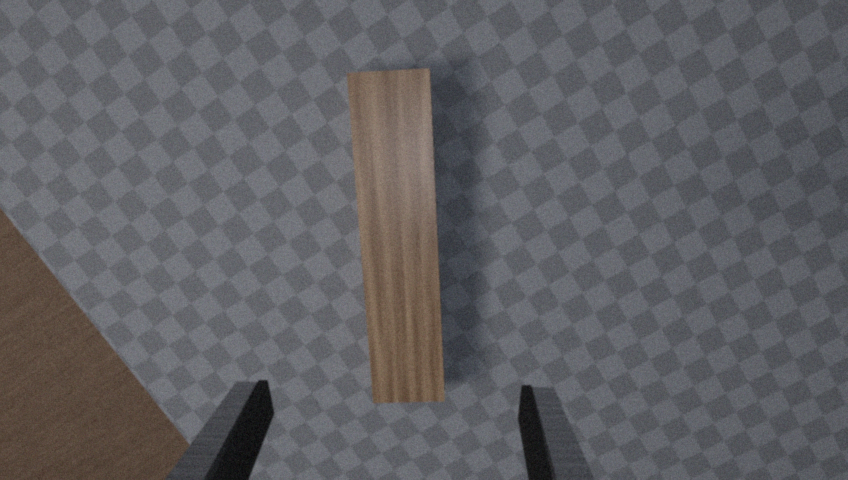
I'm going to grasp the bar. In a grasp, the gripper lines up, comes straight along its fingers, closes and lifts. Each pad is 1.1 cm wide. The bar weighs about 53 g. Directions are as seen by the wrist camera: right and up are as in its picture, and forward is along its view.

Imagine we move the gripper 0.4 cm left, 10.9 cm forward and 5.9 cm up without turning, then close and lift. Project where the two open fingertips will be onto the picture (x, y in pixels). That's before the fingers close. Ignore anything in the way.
[336, 190] and [463, 191]

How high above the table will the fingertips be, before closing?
0.9 cm

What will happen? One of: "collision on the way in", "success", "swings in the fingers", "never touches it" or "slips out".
success
